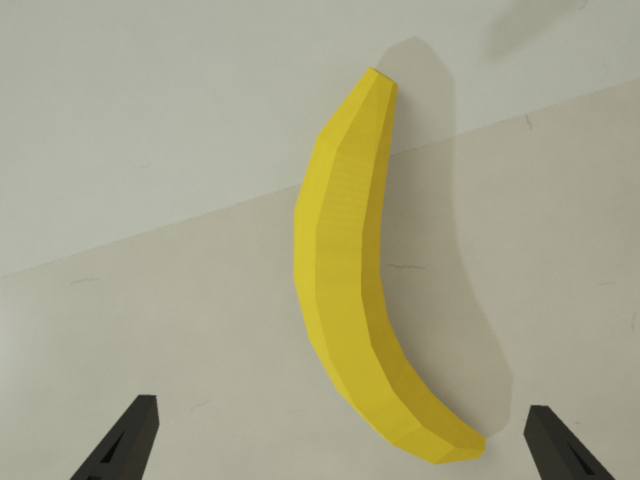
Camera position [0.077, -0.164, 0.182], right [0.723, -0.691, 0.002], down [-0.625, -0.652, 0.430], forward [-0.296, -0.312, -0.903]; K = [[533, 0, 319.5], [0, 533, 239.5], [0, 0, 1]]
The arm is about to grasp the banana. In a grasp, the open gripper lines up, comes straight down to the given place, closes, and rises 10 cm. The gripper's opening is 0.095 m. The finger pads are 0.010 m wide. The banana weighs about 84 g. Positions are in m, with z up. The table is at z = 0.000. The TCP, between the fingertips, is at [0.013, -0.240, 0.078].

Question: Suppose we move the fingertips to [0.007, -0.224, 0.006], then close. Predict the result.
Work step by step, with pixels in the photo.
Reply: Open fingertips: [166, 255] and [421, 263]
Their height above the table: 0.006 m
Way in: clear.
The fingers overlap it by 0.021 m from their tips.
Width at the pads: 0.034 m
Once gripped, the pads press on it about 5° from head-on.
Weight: about 84 g
Center of mass: [370, 322], 0.025 m horizontally from the middle of where it's gripped
The pads can hold that.
Answer: It's held firmly, and lifts cleanly.

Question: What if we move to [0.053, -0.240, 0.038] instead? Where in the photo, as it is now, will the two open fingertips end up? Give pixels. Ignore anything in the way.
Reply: [278, 244] and [592, 254]

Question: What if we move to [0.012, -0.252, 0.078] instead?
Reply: [193, 436] and [551, 445]

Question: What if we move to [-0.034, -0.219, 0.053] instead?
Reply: [30, 396] and [336, 404]

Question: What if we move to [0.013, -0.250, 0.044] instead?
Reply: [212, 352] and [508, 361]
